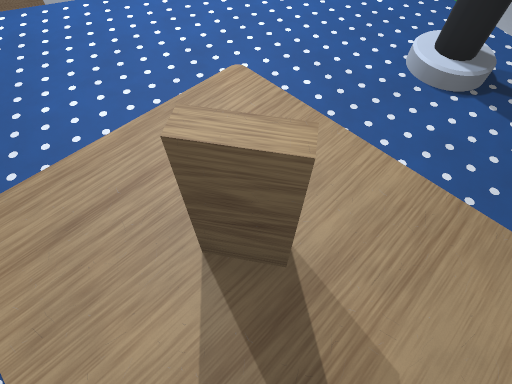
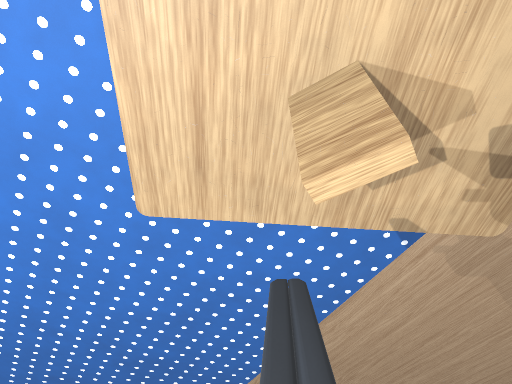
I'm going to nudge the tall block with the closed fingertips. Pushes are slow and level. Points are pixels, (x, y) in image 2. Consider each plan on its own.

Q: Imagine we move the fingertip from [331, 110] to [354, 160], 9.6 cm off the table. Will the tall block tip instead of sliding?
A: Yes.

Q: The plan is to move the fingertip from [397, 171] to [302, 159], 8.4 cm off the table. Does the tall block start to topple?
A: Yes.
